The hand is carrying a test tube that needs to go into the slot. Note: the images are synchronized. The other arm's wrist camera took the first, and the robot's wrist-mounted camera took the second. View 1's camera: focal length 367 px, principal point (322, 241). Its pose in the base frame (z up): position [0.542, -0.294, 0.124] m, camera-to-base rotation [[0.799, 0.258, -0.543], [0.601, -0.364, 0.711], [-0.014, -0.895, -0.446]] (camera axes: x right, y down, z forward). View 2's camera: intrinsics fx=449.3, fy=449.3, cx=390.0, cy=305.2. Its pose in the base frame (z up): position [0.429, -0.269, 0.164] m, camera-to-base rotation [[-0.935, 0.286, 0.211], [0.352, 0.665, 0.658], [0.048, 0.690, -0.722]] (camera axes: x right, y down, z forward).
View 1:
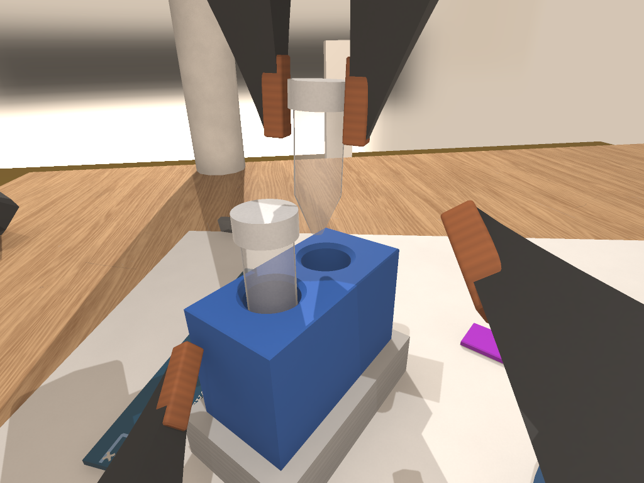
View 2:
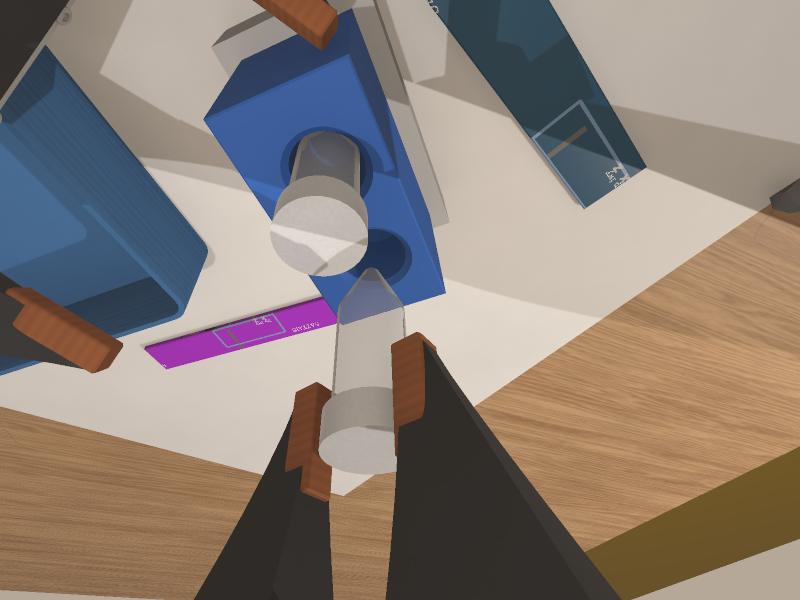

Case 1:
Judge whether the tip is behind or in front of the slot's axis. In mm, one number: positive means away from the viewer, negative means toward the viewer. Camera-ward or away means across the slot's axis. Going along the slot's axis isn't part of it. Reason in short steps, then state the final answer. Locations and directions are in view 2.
View 2: tip at (371, 273), slot at (373, 260)
View 1: tip at (317, 232), slot at (325, 255)
Let g be the gap along the axis, d the offset away from view 2's camera, and s the offset to the right in view 2
s ≈ -0.7 mm
In view 2 it looks 3.9 mm out along the axis: 0.61 g + 0.79 d = 3.9
In view 1 it looks 9.3 mm out along the axis: 0.88 g + 0.26 d + 0.41 s = 9.3
Solving: g = 12.2 mm, d = -4.5 mm
=> -4.5

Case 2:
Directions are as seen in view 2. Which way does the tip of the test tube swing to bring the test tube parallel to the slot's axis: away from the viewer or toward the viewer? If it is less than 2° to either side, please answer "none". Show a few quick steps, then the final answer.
If it were straight, the test tube would be seen about 40° from end-on
It's seen about 41° from end-on
Its tail end leans 41 - 40 = 1° away from the viewer, so its tip points toward the viewer
=> none

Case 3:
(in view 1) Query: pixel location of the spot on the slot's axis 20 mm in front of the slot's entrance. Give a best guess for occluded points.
(325, 212)

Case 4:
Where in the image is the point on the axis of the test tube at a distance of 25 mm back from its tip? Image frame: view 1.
(318, 172)

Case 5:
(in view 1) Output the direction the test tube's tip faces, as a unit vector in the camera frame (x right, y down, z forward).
[-0.02, 0.89, 0.45]

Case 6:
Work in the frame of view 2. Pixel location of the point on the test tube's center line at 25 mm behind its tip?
(371, 337)

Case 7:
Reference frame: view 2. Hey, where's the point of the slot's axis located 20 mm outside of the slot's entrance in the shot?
(374, 302)

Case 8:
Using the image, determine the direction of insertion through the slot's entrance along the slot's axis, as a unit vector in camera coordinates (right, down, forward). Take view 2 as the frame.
[-0.05, -0.69, 0.72]

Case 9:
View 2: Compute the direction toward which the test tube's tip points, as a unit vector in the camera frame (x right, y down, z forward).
[-0.03, -0.71, 0.70]

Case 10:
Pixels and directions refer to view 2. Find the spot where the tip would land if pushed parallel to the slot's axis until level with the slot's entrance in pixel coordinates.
(370, 248)

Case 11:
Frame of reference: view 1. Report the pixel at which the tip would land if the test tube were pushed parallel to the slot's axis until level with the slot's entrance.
(317, 259)
